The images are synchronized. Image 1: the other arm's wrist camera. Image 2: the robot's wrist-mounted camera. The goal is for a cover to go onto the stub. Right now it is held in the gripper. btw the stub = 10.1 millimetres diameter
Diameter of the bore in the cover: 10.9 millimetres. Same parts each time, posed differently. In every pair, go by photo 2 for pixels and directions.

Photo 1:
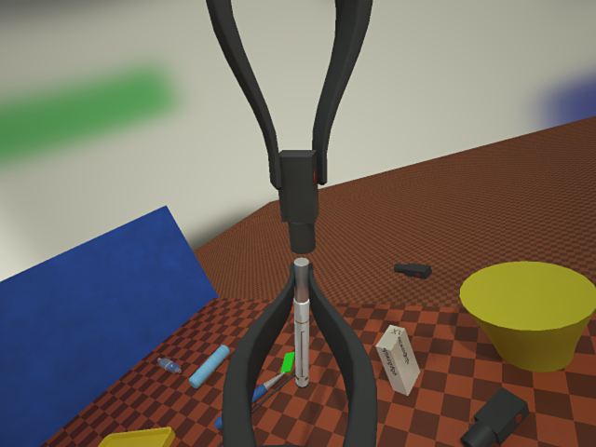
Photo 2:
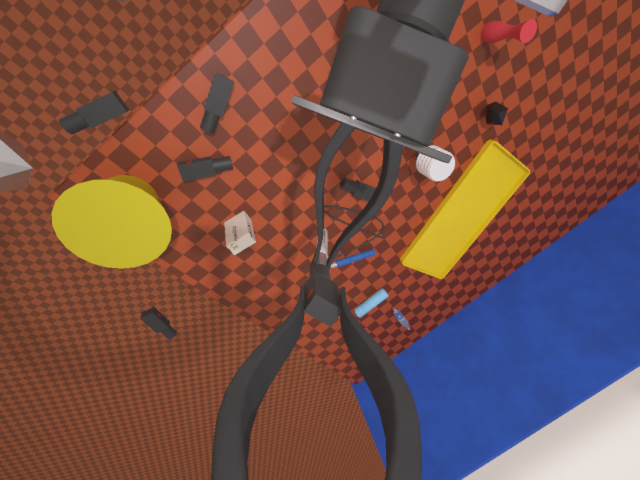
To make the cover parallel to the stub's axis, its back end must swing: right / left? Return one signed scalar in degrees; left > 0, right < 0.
4
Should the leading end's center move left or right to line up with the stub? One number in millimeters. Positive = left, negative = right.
-0.8
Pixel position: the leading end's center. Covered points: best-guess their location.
(319, 273)
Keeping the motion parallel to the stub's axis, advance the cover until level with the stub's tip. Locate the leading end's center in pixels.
(319, 268)

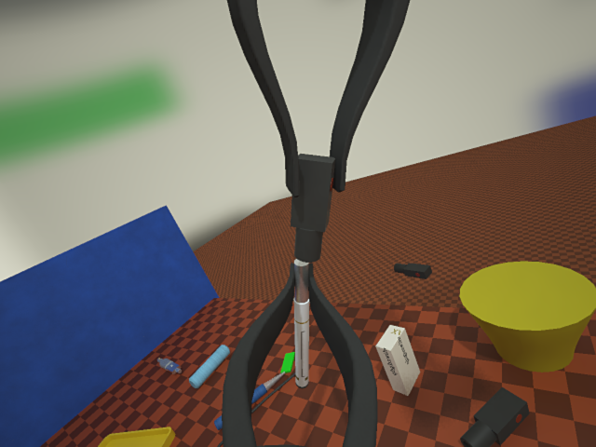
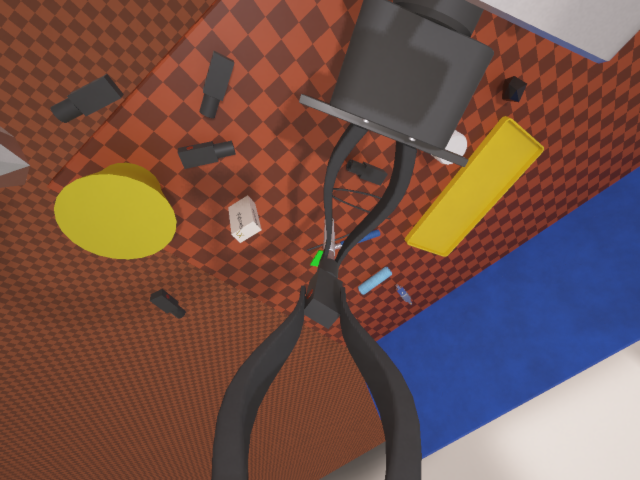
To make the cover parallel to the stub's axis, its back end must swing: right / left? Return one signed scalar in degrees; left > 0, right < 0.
-4
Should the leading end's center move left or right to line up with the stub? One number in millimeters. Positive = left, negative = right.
-0.7
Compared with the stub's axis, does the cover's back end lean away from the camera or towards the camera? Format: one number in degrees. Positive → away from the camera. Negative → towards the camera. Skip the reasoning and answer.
0
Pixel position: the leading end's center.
(328, 267)
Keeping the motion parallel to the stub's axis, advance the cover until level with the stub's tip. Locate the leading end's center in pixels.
(328, 261)

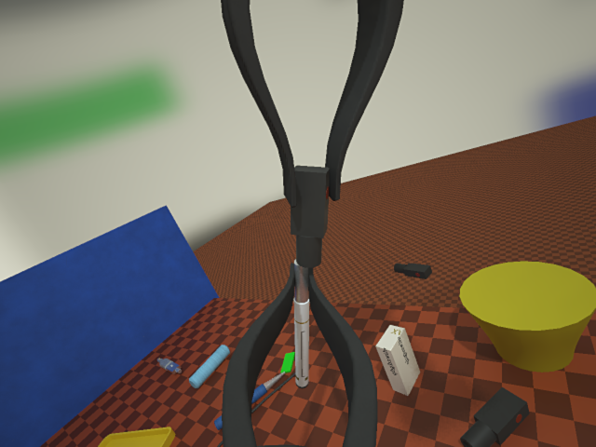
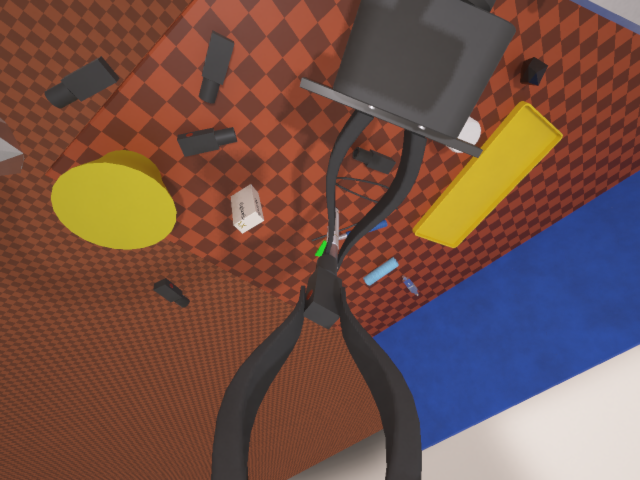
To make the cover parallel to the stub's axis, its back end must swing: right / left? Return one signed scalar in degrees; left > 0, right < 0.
-2
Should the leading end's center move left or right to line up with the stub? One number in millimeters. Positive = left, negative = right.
-3.8
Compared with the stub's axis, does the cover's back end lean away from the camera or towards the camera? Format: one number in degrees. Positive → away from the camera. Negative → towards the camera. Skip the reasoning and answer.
3
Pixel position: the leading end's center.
(327, 263)
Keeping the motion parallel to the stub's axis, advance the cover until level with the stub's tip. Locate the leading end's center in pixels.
(327, 261)

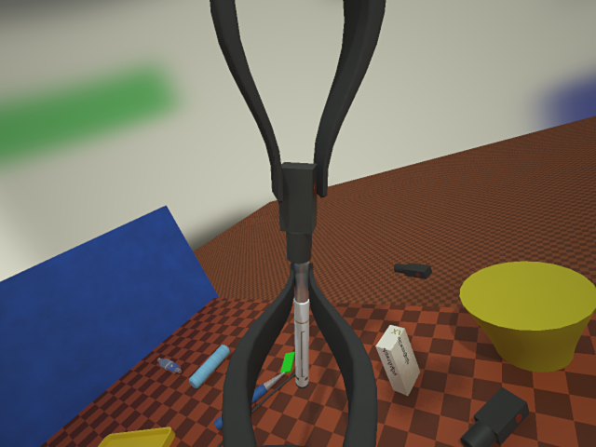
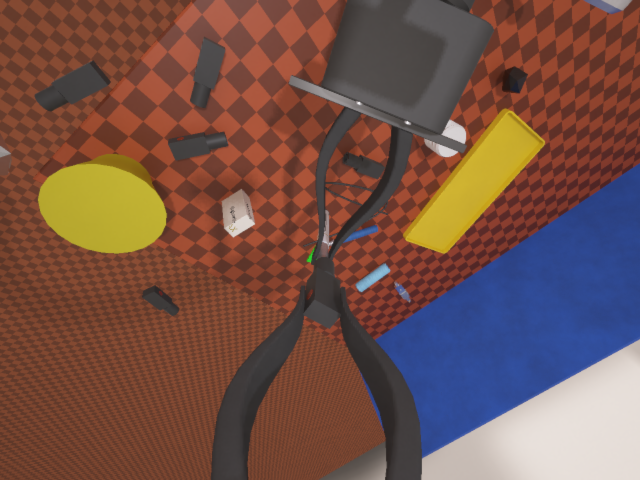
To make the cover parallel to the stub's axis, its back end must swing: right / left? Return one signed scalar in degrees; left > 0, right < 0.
0
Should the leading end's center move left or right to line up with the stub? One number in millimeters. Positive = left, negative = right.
1.7
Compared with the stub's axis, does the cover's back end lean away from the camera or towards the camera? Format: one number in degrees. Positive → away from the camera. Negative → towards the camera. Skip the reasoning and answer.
2
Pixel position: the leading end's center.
(324, 265)
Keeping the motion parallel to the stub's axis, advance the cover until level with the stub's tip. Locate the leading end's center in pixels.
(324, 263)

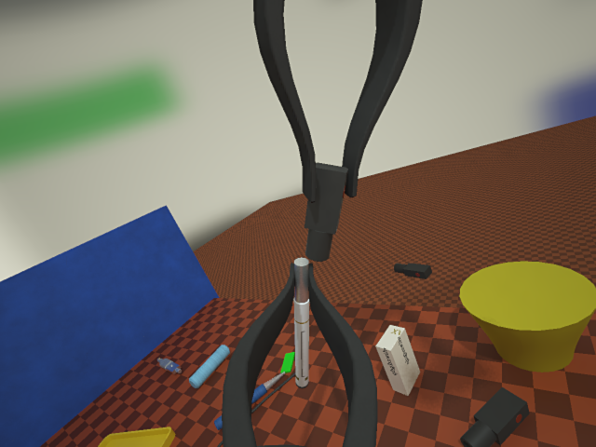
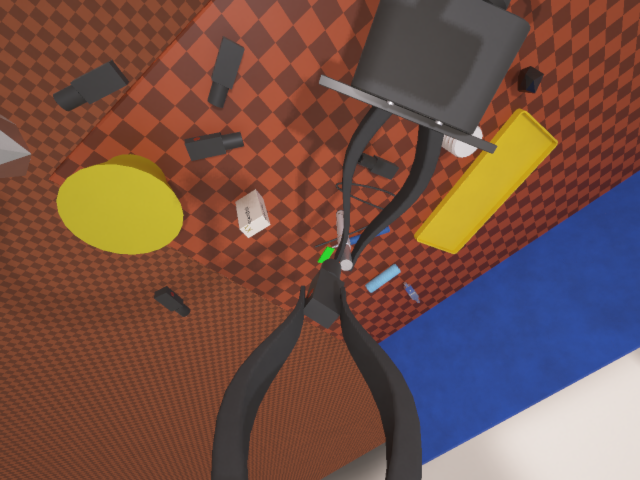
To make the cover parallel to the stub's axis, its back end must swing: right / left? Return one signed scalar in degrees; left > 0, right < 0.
-7
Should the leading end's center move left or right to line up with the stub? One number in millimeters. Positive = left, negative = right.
-12.1
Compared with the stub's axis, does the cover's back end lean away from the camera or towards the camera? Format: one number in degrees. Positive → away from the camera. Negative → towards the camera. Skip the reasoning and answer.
-1
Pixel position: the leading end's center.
(331, 267)
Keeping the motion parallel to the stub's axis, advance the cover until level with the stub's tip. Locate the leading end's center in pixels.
(331, 266)
